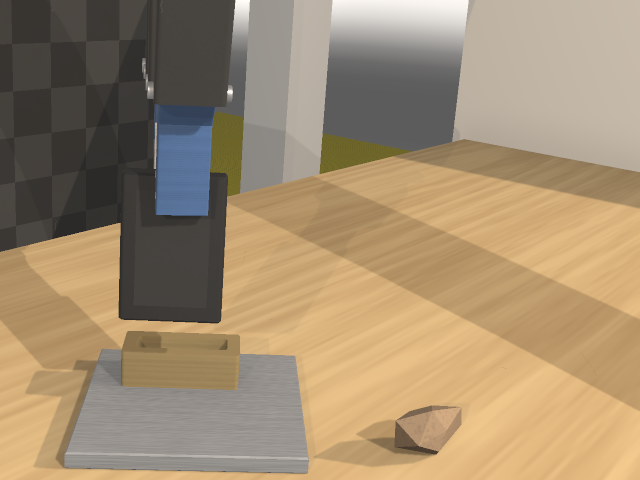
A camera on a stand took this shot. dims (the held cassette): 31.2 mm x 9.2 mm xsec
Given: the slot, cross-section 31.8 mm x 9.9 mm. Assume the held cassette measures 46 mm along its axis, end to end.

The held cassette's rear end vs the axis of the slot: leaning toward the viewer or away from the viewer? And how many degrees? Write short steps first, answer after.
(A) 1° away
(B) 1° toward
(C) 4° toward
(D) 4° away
Lower end at [170, 317]
30 mm back along its center line: [174, 223]
If it were straight, that would be at [173, 224]
The difference has a component of 1.9 px away from the viewer
At about 0.94 px/mm, that's 1.9 / 0.94 = 2.0 mm
Its rear end leans asin(2.0 / 30) = 4° that way, so its lower end points toward the viewer
Answer: D

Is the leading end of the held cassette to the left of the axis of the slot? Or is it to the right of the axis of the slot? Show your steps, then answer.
Lower end at [170, 317], slot at [182, 343]
Gap along the axis ≈ 23.7 mm
Pushed straight in, it lands at [168, 387]
Its miss has a component of 12.3 px to the left
Scale that way ≈ 3.02 px/mm
Offset = 12.3 / 3.02 = 4.1 mm
Answer: Left

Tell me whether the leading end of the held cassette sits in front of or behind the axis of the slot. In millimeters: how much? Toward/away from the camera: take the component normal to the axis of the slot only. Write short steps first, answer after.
Lower end at [170, 317], slot at [182, 343]
Gap along the axis ≈ 23.7 mm
Pushed straight in, it lands at [168, 387]
Its miss has a component of 44.0 px toward the viewer
Scale that way ≈ 1.27 px/mm
Offset = 44.0 / 1.27 = 34.6 mm
Answer: In front, 34.6 mm

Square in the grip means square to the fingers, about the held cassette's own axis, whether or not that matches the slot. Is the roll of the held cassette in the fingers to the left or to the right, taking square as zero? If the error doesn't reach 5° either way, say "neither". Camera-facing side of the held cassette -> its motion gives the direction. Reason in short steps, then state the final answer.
Across its lower end, its midline runs from [122, 315] to [218, 319]
Square in the fingers, that would run from [121, 317] to [218, 317]
So it's rolled about 7° to the left
Answer: Left

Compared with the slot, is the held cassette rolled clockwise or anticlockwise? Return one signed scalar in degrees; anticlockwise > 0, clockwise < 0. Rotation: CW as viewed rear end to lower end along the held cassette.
0
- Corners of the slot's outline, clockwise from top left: [138, 335], [227, 339], [227, 350], [135, 347]
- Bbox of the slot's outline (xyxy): [135, 335, 227, 350]
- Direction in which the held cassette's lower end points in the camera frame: [-0.07, 0.97, 0.22]
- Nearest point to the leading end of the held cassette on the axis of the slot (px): [184, 279]
